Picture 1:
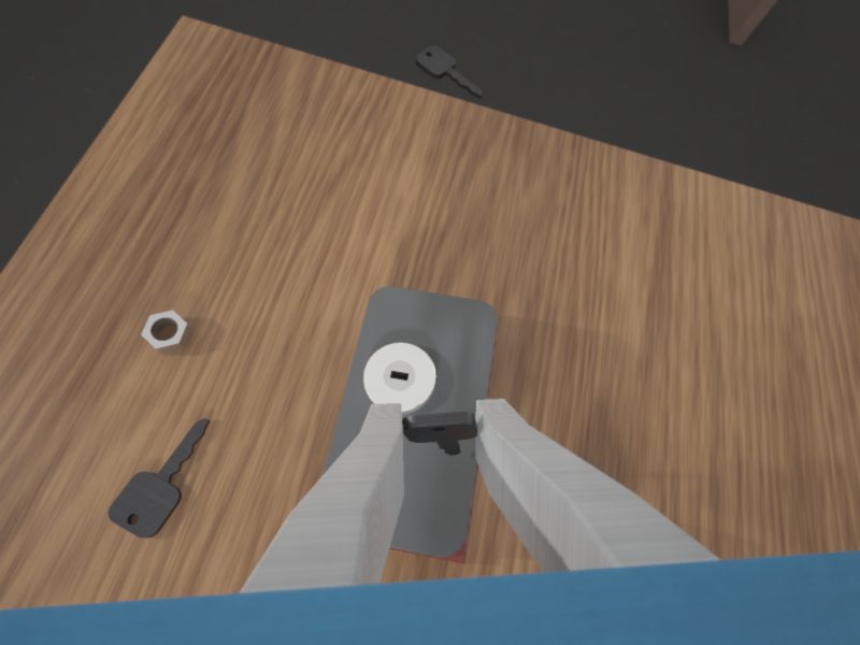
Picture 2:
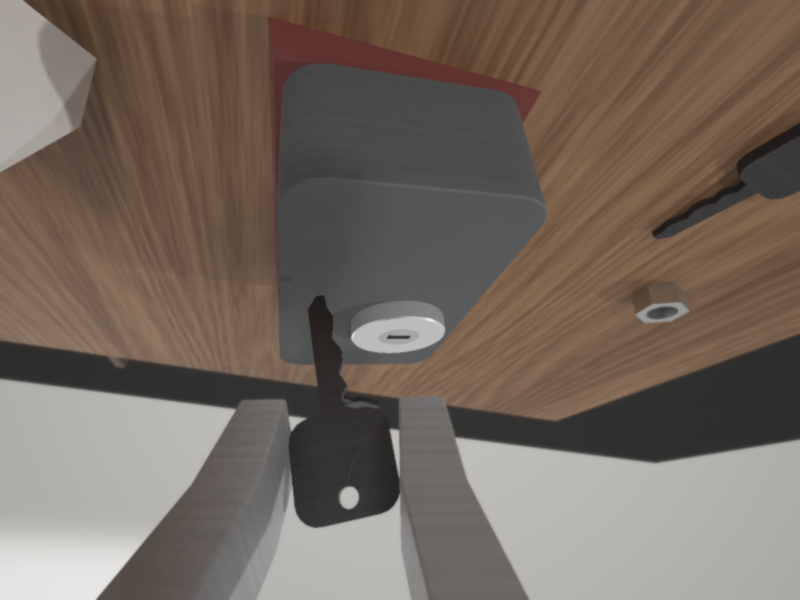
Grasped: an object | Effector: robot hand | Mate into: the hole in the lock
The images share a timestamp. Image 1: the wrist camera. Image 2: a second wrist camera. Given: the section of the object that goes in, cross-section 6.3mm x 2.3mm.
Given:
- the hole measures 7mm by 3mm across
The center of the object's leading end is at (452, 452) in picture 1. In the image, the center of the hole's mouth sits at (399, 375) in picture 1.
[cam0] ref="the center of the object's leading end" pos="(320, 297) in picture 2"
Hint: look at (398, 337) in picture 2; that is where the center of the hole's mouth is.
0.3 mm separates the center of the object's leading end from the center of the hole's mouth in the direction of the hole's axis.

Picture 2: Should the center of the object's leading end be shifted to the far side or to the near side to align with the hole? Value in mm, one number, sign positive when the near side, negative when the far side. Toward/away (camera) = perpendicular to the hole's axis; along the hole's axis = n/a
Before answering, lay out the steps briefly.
Picture 2: tip at (320, 297), hole at (398, 337)
Picture 1: tip at (452, 452), hole at (399, 375)
Let g be the gap along the axis, d the offset away from picture 2's camera, and s the offset to the right in picture 2
s ≈ -19.8 mm
In picture 2 it looks -10.8 mm out along the axis: 0.93 g + 0.36 d + 0.03 s = -10.8
In picture 1 it looks -30.9 mm out along the axis: 0.32 g + 0.92 d + 0.23 s = -30.9
Solving: g = 0.1 mm, d = -28.7 mm
Final answer: -28.7
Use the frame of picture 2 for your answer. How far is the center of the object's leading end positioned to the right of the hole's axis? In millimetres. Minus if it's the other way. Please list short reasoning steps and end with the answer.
Tip at (320, 297), hole at (398, 337)
Gap along the axis ≈ 0.3 mm
Pushed straight in, it lands at (320, 296)
Its miss has a component of 74.8 px left
Scale that way ≈ 3.78 px/mm
Offset = 74.8 / 3.78 = 19.8 mm
Final answer: -19.8
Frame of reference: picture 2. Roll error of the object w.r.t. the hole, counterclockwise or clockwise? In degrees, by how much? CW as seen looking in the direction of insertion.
14° counterclockwise
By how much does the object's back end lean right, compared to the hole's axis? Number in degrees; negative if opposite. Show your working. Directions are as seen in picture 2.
Tip at (320, 297)
30 mm back along its center line: (338, 426)
If it were straight, that would be at (321, 428)
The difference has a component of 17.2 px right
At about 4.91 px/mm, that's 17.2 / 4.91 = 3.5 mm
Its back end leans asin(3.5 / 30) = 7° that way, so its tip points left
Final answer: +7
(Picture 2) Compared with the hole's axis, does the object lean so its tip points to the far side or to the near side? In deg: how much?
1° to the near side
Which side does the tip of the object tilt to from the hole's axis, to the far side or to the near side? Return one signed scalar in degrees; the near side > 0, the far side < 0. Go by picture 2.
+1
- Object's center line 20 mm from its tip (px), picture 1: (446, 440)
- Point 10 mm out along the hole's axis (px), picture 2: (401, 369)
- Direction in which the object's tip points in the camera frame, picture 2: [-0.20, -0.89, 0.40]
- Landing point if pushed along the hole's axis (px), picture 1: (452, 452)
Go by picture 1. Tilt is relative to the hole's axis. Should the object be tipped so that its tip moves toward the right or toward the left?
Its tip should move toward the left.
